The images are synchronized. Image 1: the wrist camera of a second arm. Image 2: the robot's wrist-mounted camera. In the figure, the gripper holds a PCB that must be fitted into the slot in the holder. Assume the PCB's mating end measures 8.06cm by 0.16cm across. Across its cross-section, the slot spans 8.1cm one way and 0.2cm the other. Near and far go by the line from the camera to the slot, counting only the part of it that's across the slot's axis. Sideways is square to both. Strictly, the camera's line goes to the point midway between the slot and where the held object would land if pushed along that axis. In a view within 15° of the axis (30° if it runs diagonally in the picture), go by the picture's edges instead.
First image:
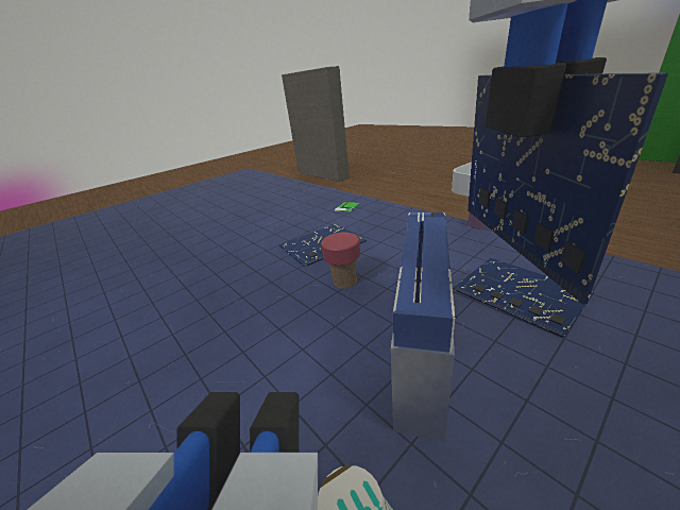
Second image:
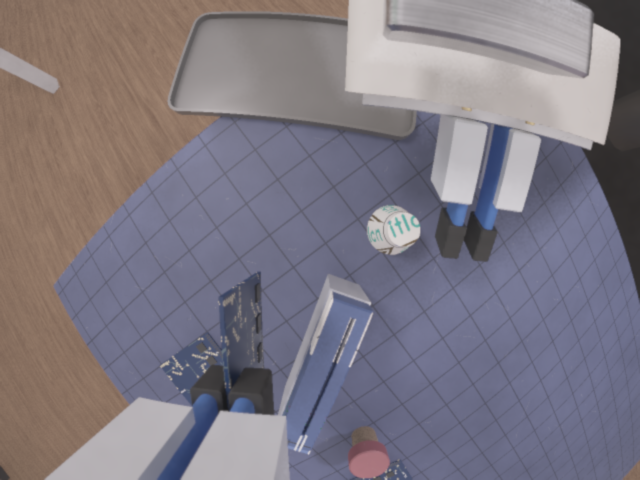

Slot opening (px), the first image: (420, 252)
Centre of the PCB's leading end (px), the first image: (511, 245)
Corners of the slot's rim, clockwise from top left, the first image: (420, 221), (423, 221), (419, 300), (414, 299)
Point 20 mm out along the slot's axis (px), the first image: (421, 217)
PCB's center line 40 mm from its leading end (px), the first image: (527, 151)
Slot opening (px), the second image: (326, 383)
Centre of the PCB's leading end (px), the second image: (261, 350)
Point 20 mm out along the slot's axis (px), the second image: (326, 401)
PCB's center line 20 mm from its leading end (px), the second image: (255, 366)
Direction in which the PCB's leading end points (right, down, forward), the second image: [-0.03, -0.01, 1.00]
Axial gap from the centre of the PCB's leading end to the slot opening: 11.9 mm
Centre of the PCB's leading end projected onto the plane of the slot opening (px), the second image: (266, 342)
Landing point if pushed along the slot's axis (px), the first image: (507, 268)
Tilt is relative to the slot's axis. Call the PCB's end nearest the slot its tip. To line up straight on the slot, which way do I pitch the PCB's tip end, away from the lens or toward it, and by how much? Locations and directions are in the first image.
Toward the lens, 2°
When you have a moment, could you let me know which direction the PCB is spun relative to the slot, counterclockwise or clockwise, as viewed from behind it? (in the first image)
Counterclockwise
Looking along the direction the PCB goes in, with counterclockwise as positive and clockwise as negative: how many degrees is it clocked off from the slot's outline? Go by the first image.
20°
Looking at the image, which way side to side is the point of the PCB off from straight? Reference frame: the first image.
Right
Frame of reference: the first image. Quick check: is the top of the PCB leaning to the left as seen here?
Yes.
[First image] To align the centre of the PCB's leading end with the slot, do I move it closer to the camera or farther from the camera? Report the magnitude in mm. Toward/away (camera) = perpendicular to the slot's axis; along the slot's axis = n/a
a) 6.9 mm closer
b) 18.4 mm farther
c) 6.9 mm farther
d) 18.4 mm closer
c
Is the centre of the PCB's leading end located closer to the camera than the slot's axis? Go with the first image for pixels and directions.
Yes
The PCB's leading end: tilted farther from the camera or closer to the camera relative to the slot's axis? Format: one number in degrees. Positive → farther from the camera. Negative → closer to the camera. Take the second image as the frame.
1
